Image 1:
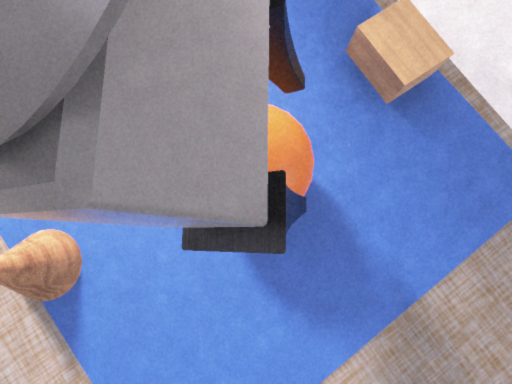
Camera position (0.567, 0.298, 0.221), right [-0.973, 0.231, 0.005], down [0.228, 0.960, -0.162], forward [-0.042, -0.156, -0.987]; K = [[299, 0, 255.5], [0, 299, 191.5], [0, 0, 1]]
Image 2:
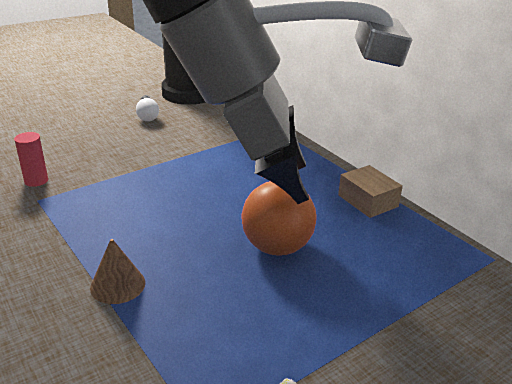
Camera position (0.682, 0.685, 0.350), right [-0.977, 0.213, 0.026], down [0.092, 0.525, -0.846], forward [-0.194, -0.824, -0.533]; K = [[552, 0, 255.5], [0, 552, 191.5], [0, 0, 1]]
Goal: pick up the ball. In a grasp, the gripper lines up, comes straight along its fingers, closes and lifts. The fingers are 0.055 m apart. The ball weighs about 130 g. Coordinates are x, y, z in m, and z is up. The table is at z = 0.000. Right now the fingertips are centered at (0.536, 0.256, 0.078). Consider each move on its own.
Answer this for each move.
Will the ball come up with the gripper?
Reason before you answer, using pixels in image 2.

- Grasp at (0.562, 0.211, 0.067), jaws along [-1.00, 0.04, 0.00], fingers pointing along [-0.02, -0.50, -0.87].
Open fingertips: (238, 174) and (291, 170)
Their height above the table: 0.067 m
Way in: clear.
Between the pads: nothing. They close 0.007 m to the side of it.
Answer: No

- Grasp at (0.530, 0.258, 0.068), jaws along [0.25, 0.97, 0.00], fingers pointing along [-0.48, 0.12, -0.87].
Open fingertips: (309, 208) and (306, 178)
Their height above the table: 0.068 m
Way in: clear.
The fingers overlap it by 0.003 m from their tips.
They meet a corner or a slope.
That's too steep for friction to hold.
Answer: No
